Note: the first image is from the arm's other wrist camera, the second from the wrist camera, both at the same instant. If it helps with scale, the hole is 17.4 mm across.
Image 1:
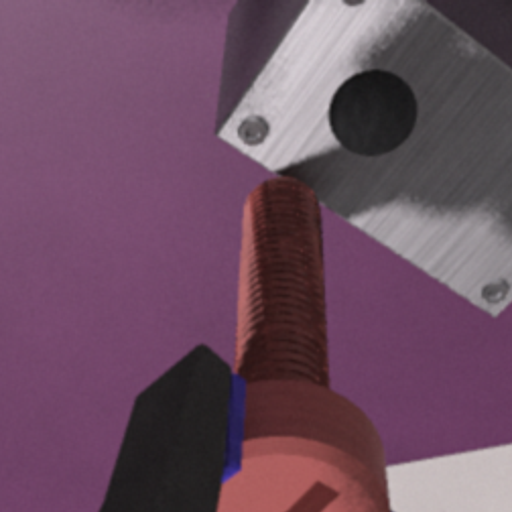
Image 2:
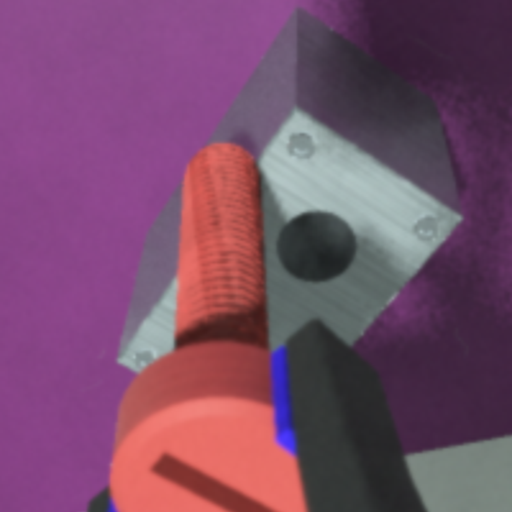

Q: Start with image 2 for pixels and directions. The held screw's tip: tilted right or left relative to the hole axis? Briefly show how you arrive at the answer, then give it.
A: Tip at (222, 178)
50 mm back along its center line: (222, 306)
If it were straight, that would be at (205, 305)
The difference has a component of 16.8 px right
At about 5.86 px/mm, that's 16.8 / 5.86 = 2.9 mm
Its rear end leans asin(2.9 / 50) = 3° that way, so its tip points left
Answer: left
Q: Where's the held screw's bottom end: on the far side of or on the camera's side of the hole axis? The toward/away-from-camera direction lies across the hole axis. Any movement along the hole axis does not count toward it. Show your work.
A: Image 2: tip at (222, 178), hole at (316, 247)
Image 1: tip at (282, 211), hole at (372, 114)
Let g be the gap along the axis, d the offset away from image 2's camera, and s the offset to the right in image 2
s ≈ -20.6 mm
In image 2 it looks -14.5 mm out along the axis: 0.47 g + 0.88 d + 0.08 s = -14.5
In image 1 it looks -20.6 mm across the axis (right is positive): 0.97 d + 0.24 s = -20.6
Solving: g = 2.9 mm, d = -16.1 mm
Answer: camera's side
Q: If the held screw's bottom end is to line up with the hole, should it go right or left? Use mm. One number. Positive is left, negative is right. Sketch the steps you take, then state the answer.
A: Tip at (222, 178), hole at (316, 247)
Gap along the axis ≈ 2.7 mm
Pushed straight in, it lands at (223, 172)
Its miss has a component of 96.9 px left
Scale that way ≈ 4.71 px/mm
Offset = 96.9 / 4.71 = 20.6 mm
Answer: -20.6
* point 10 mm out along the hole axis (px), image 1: (375, 137)
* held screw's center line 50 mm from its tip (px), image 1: (281, 342)
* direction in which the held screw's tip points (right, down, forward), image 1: [0.00, -0.65, 0.76]
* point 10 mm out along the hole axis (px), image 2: (316, 270)
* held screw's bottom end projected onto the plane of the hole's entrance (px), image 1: (282, 205)
